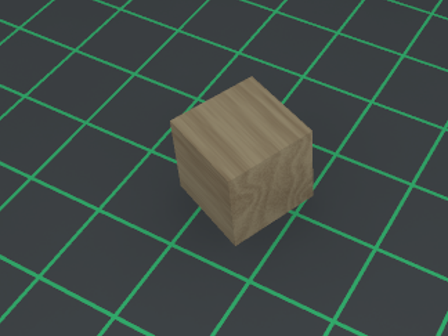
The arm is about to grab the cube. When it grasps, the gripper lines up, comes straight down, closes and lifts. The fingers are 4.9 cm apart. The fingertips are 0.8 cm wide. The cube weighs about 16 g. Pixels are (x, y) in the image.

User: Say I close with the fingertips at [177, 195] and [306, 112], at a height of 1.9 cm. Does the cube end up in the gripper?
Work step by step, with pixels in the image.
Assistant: Way in: clear.
The fingers overlap it by 1.1 cm from their tips.
Width at the pads: 2.9 cm
Once gripped, the pads press on it head-on.
Weight: about 16 g
Center of mass: [243, 159], 0.1 cm horizontally from the middle of where it's gripped
The pads can hold that.
Answer: Yes.
